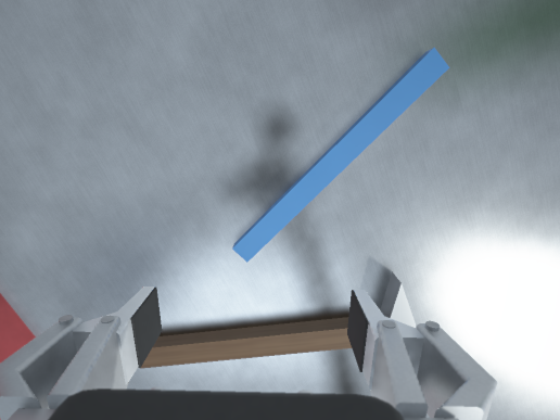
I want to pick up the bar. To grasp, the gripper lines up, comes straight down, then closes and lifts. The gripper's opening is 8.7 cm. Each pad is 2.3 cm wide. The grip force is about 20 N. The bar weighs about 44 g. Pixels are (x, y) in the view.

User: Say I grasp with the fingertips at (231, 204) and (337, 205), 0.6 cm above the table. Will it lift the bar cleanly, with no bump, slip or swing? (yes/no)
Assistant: yes
